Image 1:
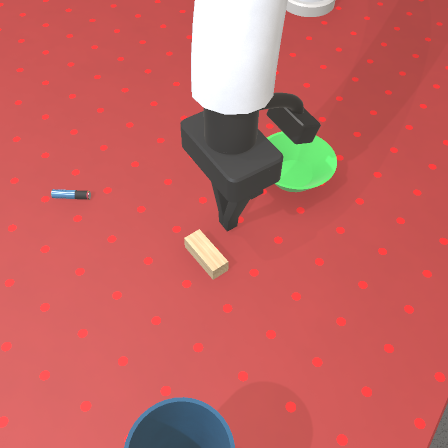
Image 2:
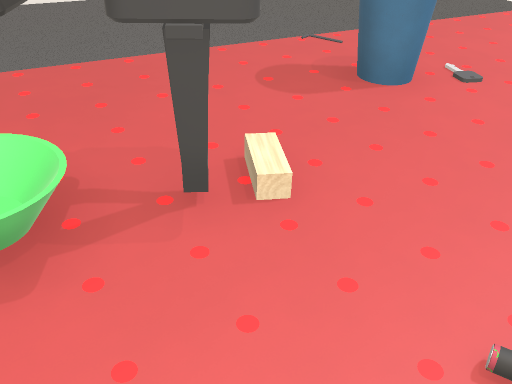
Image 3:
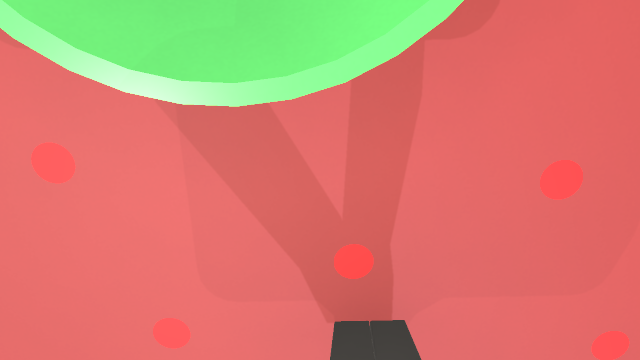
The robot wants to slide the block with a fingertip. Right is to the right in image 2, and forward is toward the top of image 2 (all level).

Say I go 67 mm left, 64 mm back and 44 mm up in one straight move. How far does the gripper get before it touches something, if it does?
All the way
